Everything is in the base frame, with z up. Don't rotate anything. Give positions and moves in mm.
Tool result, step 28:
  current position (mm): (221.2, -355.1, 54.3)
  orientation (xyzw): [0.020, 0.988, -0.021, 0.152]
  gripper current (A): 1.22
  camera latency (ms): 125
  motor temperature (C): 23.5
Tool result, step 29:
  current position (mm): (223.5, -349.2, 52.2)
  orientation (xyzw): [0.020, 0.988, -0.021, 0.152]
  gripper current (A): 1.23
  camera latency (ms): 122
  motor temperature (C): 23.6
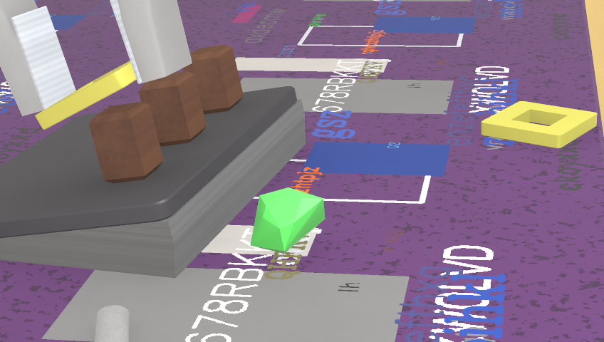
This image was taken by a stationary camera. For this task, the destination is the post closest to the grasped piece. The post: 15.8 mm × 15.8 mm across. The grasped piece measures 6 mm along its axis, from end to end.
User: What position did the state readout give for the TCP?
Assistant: (223.5, -349.2, 52.2)
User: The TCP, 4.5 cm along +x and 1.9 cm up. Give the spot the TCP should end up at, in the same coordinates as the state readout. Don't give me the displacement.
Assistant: (268.5, -349.2, 71.2)
